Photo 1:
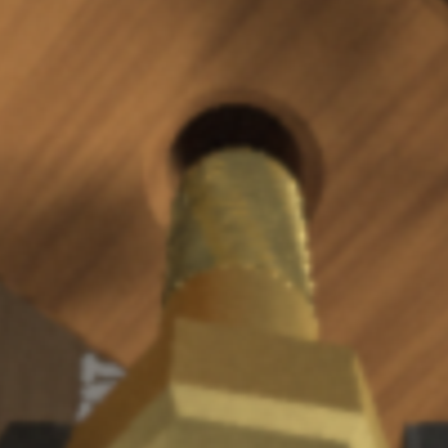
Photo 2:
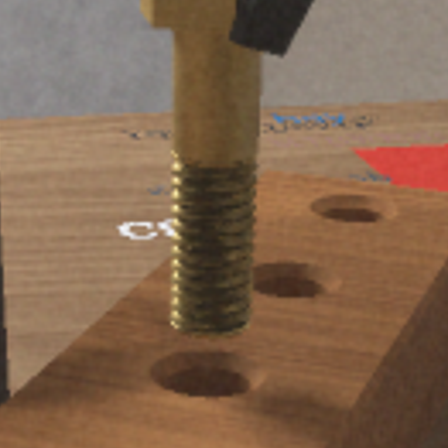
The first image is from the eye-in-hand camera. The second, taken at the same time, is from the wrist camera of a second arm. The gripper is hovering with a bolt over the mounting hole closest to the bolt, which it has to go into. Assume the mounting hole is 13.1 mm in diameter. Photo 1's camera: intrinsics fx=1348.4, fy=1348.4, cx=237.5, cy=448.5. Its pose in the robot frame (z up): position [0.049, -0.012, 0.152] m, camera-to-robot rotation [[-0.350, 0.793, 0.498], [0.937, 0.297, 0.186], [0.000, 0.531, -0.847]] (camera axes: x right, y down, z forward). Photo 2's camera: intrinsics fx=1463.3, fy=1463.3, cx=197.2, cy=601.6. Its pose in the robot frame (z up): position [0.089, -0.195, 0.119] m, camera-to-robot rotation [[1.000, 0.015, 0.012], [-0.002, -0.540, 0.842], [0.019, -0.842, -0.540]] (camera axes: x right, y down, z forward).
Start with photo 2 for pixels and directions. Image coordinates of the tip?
(210, 324)
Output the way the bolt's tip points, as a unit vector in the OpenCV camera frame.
[-0.02, 0.84, 0.54]
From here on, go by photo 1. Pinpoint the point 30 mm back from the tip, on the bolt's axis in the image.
(236, 372)
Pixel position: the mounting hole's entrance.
(234, 177)
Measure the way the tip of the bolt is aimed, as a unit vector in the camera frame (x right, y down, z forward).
[0.00, -0.53, 0.85]
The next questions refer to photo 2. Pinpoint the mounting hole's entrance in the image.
(207, 373)
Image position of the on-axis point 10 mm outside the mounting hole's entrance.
(209, 308)
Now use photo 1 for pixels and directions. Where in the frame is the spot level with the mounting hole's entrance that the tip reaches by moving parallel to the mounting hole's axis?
(237, 180)
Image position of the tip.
(237, 210)
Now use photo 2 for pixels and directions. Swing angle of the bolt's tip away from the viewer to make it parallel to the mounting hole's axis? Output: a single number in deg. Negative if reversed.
0
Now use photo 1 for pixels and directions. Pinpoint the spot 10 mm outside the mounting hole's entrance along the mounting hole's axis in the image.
(234, 218)
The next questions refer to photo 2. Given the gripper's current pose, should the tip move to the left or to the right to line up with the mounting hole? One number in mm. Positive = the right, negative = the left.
0
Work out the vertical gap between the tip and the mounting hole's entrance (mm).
7 mm
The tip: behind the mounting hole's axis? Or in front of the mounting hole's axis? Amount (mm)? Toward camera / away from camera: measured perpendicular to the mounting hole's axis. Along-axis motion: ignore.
0 mm
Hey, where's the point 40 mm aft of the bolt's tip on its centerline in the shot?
(218, 31)
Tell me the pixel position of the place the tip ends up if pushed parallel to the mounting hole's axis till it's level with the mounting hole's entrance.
(209, 372)
